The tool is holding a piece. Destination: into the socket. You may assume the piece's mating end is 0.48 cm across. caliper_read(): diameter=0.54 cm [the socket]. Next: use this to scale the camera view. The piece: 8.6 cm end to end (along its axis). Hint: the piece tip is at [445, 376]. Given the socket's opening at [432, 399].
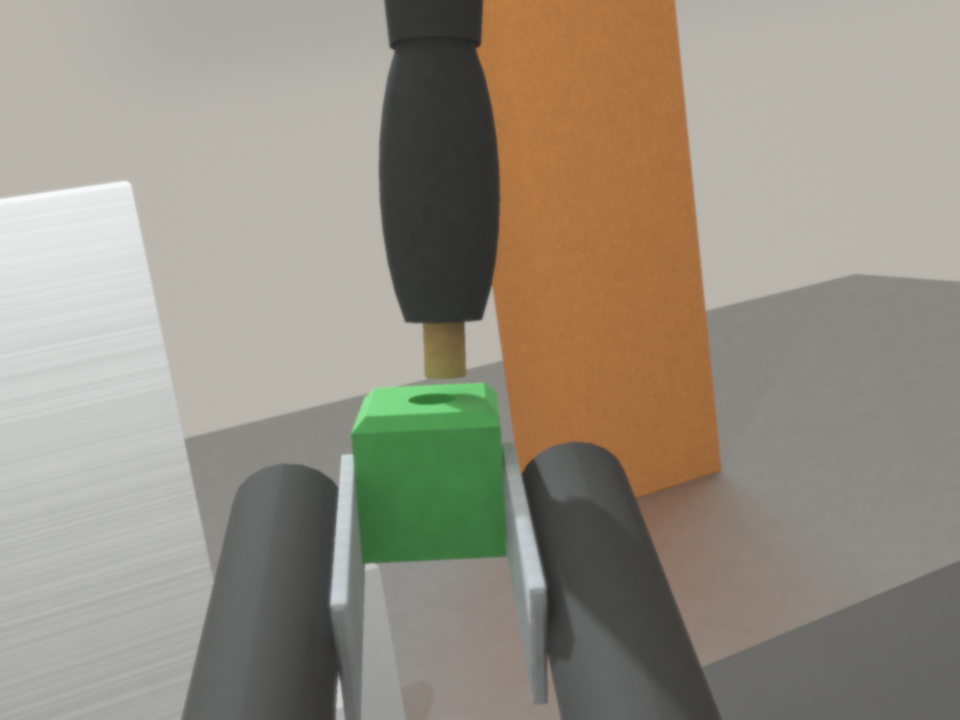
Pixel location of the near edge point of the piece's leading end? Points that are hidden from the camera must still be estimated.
[445, 379]

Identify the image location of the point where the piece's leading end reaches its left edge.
[424, 377]

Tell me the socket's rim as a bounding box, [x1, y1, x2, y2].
[407, 393, 456, 405]

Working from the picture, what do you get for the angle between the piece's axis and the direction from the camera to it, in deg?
84

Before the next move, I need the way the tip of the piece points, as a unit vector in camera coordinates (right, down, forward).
[0.03, 1.00, 0.10]

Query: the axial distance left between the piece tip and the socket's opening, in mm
2

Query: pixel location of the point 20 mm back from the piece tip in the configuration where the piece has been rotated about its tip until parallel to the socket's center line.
[435, 198]

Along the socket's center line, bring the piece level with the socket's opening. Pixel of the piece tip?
[446, 393]

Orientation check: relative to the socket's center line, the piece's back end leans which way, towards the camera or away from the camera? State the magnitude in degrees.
6 degrees away

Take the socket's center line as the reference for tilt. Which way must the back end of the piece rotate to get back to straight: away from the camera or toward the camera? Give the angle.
Toward the camera, 6°

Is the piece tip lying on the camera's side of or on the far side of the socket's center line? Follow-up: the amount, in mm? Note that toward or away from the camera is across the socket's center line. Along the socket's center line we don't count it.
2 mm to the far side

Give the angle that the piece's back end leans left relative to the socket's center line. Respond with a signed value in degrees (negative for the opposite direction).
-1
